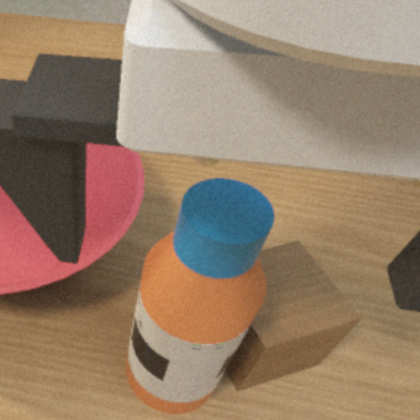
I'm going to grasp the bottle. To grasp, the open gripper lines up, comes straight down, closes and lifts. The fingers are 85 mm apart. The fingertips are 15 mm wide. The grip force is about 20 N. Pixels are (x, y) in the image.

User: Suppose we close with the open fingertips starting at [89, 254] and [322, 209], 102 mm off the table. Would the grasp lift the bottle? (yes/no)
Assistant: yes
